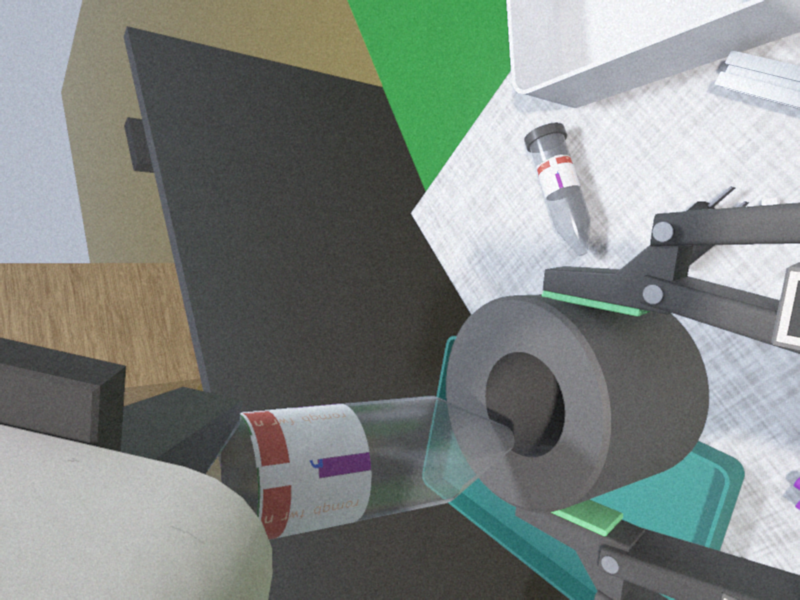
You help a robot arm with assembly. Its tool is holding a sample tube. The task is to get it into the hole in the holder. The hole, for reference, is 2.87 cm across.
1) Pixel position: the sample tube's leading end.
[506, 438]

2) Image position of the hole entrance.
[522, 404]

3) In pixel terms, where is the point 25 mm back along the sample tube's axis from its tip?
[432, 449]

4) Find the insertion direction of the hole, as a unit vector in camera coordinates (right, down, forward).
[0.80, -0.03, 0.59]

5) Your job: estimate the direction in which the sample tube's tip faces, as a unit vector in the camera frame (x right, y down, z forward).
[0.85, 0.01, 0.52]

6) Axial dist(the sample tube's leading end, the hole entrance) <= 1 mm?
yes

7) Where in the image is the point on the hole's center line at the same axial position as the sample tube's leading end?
[521, 404]

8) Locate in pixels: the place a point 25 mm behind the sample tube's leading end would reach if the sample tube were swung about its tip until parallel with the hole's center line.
[438, 454]

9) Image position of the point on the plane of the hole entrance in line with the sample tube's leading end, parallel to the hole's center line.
[507, 438]

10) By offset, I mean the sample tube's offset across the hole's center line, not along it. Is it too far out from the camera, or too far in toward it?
Too far out from the camera, 8.9 mm.

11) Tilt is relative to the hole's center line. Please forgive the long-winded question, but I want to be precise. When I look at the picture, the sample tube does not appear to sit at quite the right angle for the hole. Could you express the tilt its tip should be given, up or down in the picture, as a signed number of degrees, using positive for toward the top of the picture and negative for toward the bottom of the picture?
+3.8°

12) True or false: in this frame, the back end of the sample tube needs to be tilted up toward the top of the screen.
False

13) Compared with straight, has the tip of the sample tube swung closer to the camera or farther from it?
closer

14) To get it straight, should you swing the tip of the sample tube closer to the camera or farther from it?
farther
